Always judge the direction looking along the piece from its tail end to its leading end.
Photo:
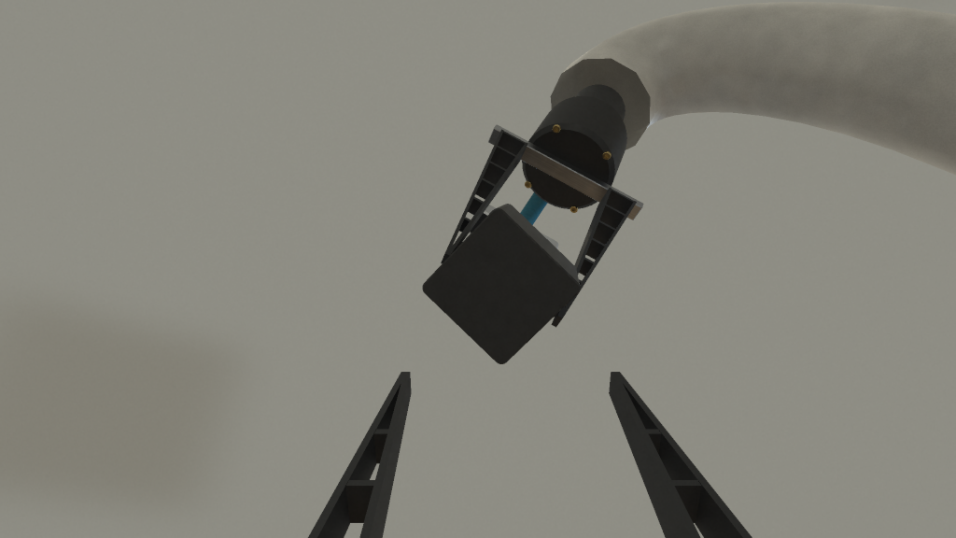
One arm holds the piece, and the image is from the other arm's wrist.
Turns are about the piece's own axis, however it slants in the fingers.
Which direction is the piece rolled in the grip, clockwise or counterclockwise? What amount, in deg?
counterclockwise, 15.3°

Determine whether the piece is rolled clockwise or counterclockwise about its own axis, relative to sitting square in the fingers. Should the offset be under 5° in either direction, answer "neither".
counterclockwise
